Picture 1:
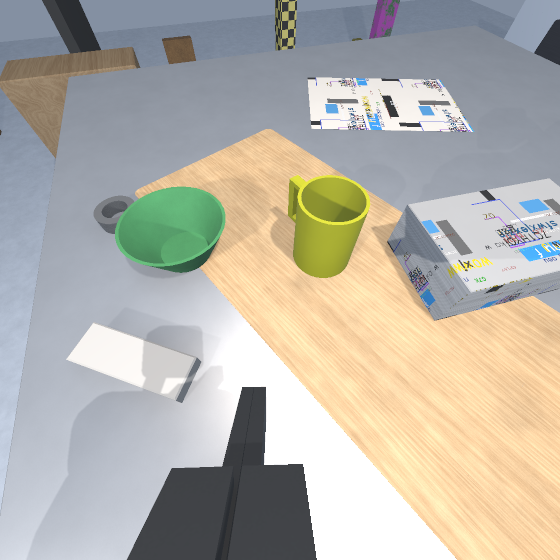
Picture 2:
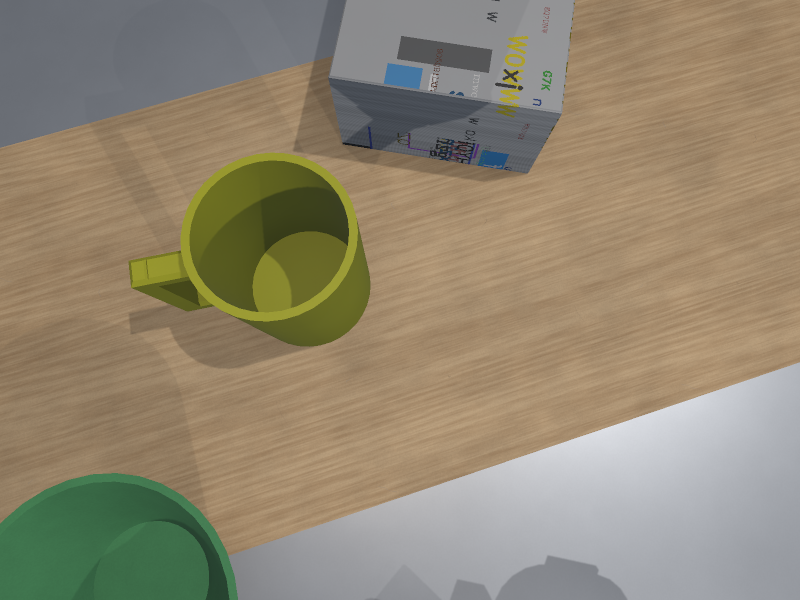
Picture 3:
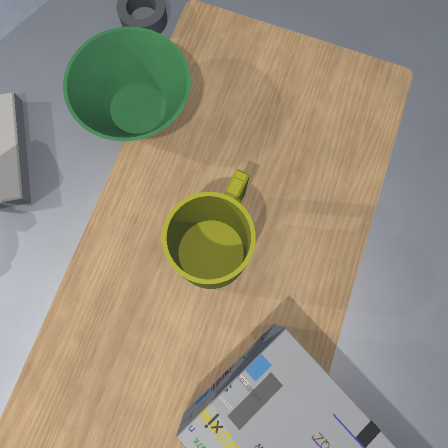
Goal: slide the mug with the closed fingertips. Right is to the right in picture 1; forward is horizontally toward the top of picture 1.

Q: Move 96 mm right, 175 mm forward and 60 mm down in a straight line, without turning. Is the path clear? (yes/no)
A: no
